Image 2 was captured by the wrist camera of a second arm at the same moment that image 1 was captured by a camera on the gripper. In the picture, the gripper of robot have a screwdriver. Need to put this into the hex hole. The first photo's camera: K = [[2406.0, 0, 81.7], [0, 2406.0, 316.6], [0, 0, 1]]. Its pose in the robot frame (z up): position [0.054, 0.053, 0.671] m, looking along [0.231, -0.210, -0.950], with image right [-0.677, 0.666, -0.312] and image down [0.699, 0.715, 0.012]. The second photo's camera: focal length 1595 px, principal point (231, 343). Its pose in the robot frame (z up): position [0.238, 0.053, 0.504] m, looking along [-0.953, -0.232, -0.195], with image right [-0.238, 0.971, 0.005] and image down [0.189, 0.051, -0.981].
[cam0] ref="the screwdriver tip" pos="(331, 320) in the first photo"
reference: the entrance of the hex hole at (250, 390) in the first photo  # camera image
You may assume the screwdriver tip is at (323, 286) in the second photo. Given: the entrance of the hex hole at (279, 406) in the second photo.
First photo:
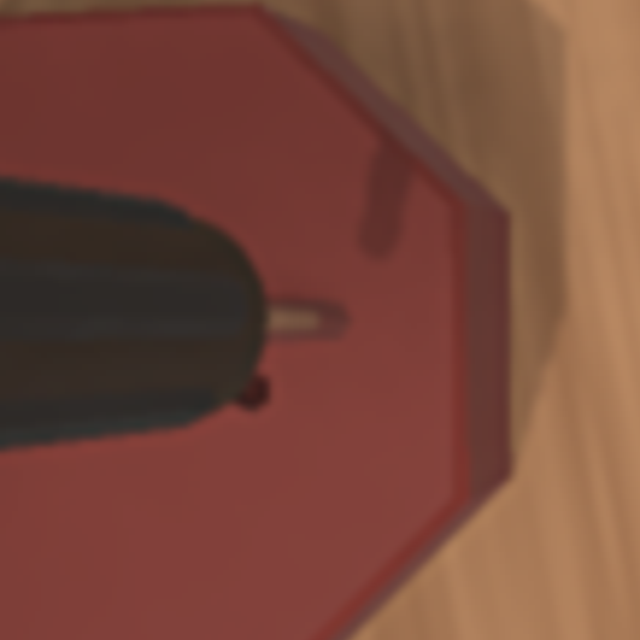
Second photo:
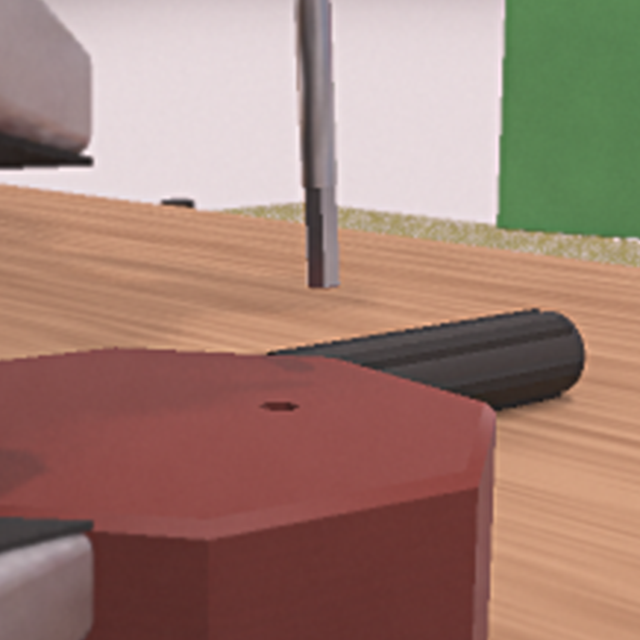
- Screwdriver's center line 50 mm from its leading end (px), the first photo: (113, 319)
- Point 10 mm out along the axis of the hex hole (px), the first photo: (220, 395)
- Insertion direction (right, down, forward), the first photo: [0.31, -0.01, 0.95]
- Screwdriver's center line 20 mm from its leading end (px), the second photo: (315, 80)
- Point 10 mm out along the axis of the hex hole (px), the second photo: (280, 300)
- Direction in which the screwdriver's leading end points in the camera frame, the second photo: [0.05, 0.98, 0.21]
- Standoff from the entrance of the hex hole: 10 mm
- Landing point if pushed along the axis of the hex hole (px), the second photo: (321, 382)
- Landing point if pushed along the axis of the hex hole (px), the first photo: (355, 318)
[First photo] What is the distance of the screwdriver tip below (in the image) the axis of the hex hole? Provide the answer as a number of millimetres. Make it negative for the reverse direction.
-6
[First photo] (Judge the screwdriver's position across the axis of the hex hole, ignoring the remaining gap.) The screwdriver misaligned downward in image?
No
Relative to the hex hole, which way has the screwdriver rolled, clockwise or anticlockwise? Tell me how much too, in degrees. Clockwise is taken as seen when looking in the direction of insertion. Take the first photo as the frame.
Can't tell exactly from this view: somewhere between 14° anticlockwise and 45° anticlockwise. I'd look again from closer, or from another side.
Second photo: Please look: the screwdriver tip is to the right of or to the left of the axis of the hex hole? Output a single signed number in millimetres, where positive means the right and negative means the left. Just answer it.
4
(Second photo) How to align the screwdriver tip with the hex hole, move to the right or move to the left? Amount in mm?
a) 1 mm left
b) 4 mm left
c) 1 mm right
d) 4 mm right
b
